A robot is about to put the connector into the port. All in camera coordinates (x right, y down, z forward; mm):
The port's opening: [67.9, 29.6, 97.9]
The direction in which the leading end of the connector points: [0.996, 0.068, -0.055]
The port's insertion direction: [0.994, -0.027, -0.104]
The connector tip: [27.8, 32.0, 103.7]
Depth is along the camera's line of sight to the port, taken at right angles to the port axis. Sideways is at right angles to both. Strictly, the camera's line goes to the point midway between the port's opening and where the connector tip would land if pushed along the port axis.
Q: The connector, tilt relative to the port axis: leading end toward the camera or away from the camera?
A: away

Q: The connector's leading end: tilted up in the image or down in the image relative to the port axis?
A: down

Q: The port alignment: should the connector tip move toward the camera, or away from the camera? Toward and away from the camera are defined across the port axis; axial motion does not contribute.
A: toward

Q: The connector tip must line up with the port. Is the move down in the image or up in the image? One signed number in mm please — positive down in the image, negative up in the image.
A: -1
